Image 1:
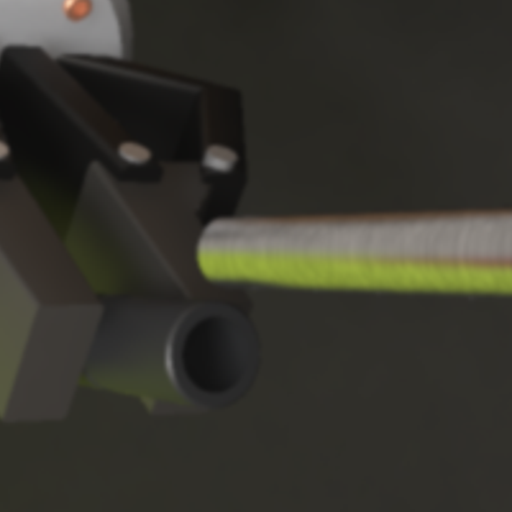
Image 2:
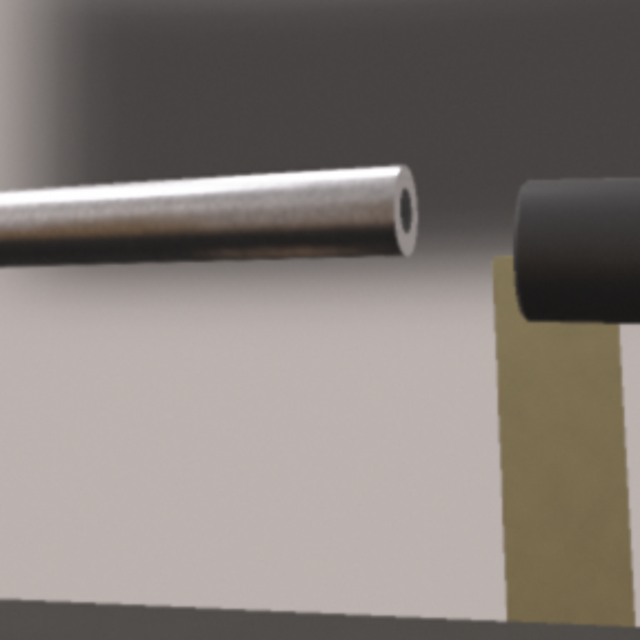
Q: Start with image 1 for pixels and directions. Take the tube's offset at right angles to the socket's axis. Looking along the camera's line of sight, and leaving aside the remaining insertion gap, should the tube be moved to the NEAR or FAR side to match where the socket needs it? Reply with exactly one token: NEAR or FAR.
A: FAR
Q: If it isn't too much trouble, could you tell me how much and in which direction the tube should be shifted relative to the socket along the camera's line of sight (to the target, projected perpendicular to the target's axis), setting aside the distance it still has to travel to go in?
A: 4.3 mm away from the camera
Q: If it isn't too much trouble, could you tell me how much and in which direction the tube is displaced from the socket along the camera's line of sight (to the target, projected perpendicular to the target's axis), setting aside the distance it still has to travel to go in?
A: 4.3 mm toward the camera
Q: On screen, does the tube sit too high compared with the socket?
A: Yes
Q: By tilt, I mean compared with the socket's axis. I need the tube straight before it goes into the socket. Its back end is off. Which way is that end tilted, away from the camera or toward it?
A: Away from the camera.
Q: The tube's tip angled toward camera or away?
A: toward
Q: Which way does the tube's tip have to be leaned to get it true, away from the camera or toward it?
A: Away
